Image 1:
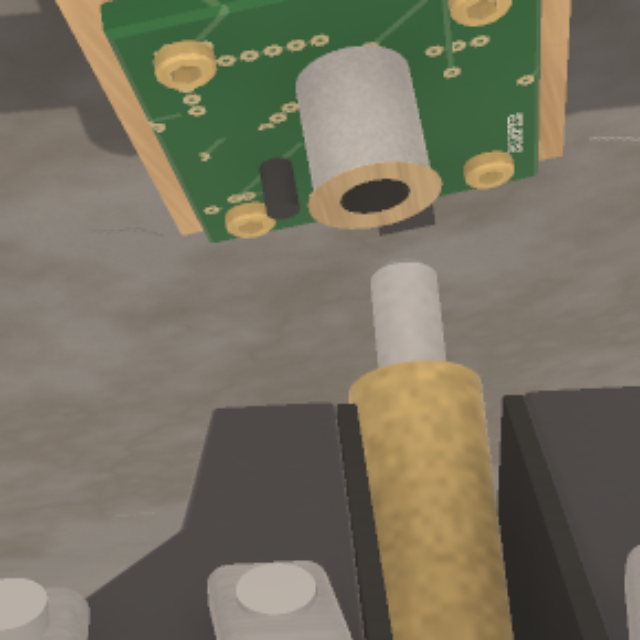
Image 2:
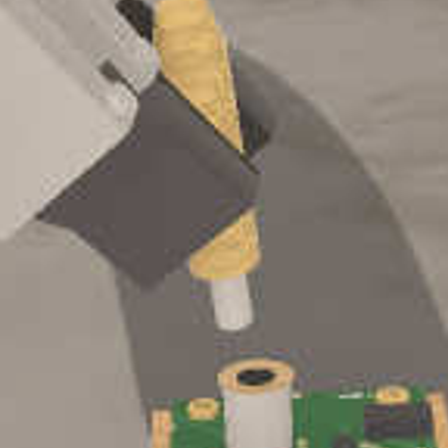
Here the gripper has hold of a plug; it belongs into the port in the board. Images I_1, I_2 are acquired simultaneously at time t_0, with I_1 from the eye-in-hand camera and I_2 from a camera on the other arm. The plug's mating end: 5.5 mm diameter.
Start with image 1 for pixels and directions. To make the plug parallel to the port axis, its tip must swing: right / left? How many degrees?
5° left
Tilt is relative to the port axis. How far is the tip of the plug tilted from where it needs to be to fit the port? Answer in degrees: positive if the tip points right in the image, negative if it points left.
+5°
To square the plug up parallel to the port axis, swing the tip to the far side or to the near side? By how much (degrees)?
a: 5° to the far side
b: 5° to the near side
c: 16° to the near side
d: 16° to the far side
b
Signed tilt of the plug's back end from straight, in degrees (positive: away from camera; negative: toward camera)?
-5°
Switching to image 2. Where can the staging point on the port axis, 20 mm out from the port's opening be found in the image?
(249, 257)
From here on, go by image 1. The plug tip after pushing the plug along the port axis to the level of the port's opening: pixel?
(384, 180)
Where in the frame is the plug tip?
(402, 270)
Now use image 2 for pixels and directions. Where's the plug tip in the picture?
(236, 325)
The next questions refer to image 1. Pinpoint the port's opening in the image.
(375, 196)
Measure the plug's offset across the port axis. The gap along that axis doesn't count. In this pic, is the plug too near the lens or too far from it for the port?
Too near
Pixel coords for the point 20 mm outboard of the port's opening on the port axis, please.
(416, 410)
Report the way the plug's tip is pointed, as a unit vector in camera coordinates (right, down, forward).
[-0.06, -0.90, 0.43]
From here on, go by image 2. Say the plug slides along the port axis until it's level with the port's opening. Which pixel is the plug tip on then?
(239, 374)
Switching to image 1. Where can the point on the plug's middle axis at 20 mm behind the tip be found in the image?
(425, 495)
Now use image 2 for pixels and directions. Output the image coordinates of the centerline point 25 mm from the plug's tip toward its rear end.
(210, 178)
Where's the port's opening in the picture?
(255, 377)
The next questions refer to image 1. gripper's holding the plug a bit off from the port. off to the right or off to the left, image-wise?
to the right
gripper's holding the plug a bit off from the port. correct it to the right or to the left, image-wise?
to the left
